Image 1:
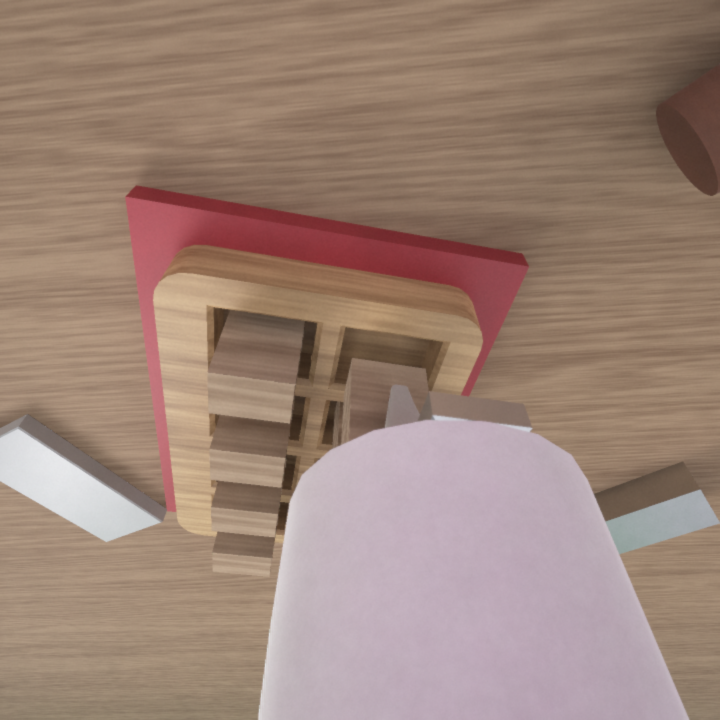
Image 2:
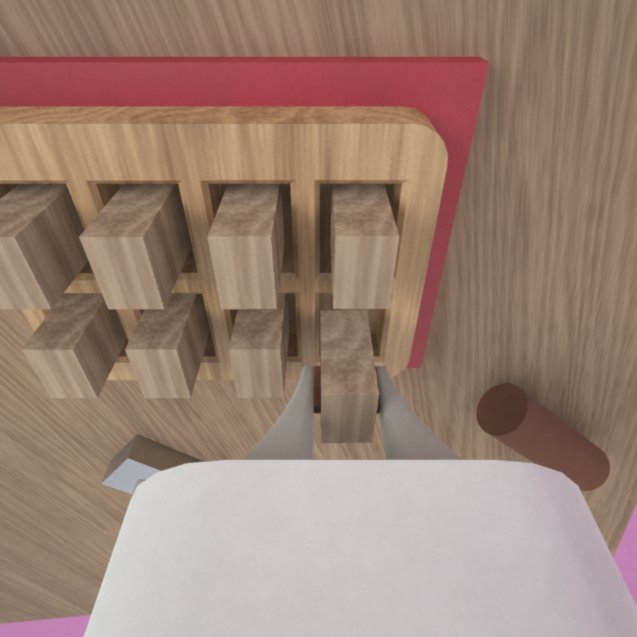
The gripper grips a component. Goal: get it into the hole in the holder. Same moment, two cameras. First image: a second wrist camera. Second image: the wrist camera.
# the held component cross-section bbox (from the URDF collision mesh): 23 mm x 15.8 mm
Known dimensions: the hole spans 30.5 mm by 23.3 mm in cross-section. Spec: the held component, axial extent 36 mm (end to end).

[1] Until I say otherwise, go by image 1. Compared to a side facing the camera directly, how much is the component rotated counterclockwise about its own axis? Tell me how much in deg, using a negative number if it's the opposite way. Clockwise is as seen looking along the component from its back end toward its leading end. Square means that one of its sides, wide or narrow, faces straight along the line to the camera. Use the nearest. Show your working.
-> Across its leading end, its midline runs from (347, 376) to (419, 386)
Square to the camera, that would run from (347, 382) to (420, 380)
So it's rolled about 14° clockwise
Answer: -14
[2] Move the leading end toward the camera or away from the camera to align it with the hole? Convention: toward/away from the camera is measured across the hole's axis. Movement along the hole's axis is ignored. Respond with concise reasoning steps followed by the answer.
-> Image 1: leading end at (383, 381), hole at (386, 366)
Image 2: leading end at (342, 335), hole at (351, 329)
Let g be the gap along the axis, d the offset away from image 1's camera, and s the offset to the right in image 1
s ≈ -1.2 mm
In image 1 it looks 4.8 mm out along the axis: 0.66 g + 0.75 d = 4.8
In image 2 it looks -3.5 mm across the axis (right is positive): -0.99 d + 0.13 s = -3.5
Solving: g = 3.4 mm, d = 3.4 mm
Answer: Toward
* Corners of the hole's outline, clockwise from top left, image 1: (345, 330), (444, 345), (423, 398), (333, 386)
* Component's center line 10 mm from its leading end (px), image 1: (384, 404)
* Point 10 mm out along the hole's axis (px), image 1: (388, 388)
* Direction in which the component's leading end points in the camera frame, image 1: [0.01, -0.65, 0.76]
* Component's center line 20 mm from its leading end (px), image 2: (345, 377)
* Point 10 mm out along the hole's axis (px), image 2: (353, 349)
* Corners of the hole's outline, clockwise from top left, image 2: (319, 296), (388, 296), (380, 359), (319, 359)
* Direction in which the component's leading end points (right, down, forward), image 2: [0.00, -0.64, 0.77]
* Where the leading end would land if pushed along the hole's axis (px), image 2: (342, 329)
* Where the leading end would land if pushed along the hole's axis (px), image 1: (383, 374)
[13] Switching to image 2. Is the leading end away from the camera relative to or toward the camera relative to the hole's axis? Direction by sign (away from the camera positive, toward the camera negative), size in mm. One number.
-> -0.7
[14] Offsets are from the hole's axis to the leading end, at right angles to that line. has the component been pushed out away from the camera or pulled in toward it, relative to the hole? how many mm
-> pulled in toward the camera, 0.7 mm
